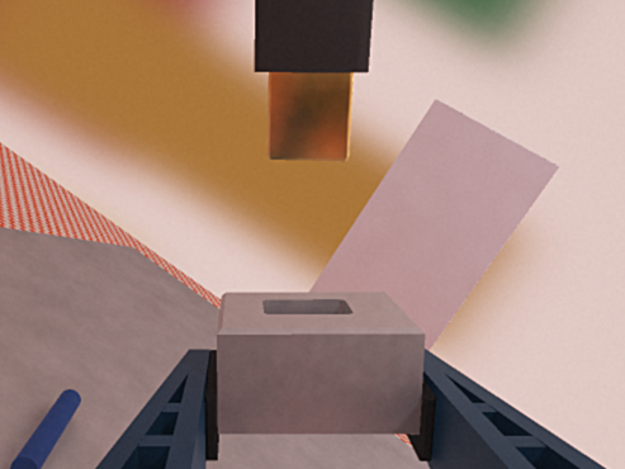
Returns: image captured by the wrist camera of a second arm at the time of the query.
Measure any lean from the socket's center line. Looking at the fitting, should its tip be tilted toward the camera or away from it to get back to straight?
toward
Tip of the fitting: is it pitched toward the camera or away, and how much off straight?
Away, 8°
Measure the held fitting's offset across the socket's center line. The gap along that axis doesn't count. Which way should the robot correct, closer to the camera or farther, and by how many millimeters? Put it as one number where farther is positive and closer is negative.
-1.5 mm
